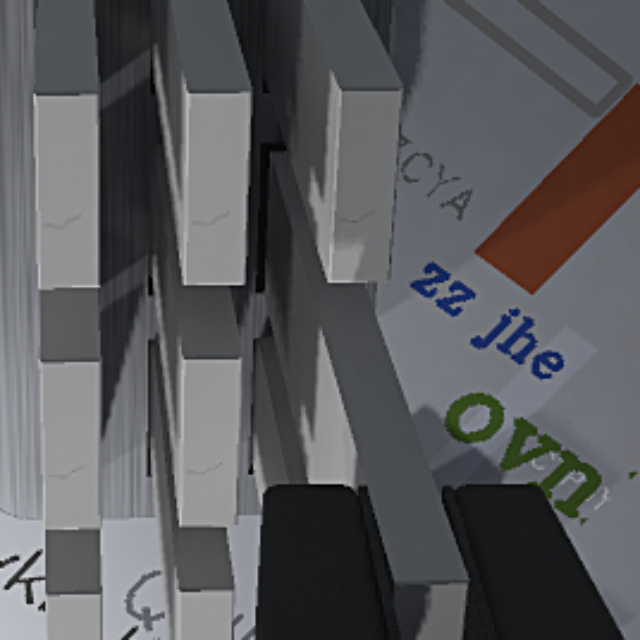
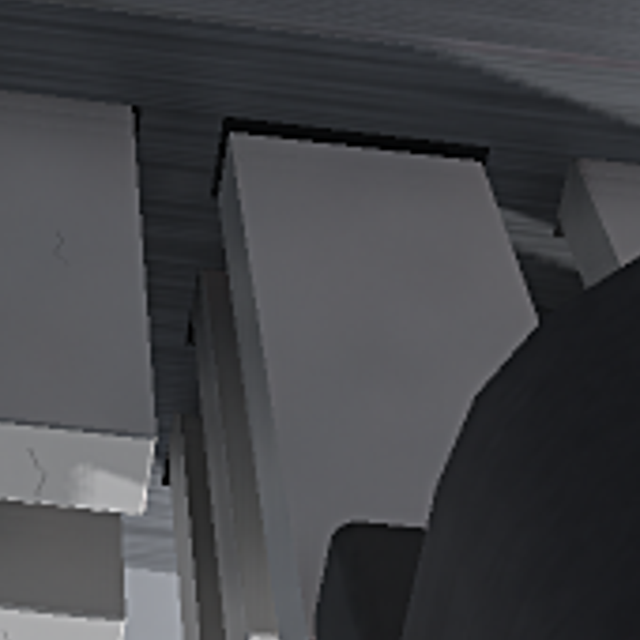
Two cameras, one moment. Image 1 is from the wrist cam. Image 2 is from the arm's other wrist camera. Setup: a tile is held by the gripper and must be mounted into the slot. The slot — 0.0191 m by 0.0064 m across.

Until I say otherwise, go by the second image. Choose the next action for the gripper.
It's lined up and straight, so guide it straight in.
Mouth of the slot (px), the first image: (286,219)
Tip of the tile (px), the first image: (290,223)
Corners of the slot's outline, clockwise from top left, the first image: (261,142), (319,141), (311,292), (255,293)
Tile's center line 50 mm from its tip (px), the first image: (373,511)
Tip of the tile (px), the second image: (348,179)
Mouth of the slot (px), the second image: (349,172)
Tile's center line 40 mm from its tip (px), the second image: (429,503)
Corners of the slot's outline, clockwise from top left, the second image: (223,116), (489,147), (472,227), (210,196)
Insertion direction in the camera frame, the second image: [0.01, -0.36, 0.93]
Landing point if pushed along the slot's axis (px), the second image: (346,169)
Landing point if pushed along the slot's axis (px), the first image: (288,217)
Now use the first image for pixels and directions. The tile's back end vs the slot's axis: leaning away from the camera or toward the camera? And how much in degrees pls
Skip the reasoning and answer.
0°
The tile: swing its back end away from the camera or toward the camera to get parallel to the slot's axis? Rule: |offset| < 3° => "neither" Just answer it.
neither
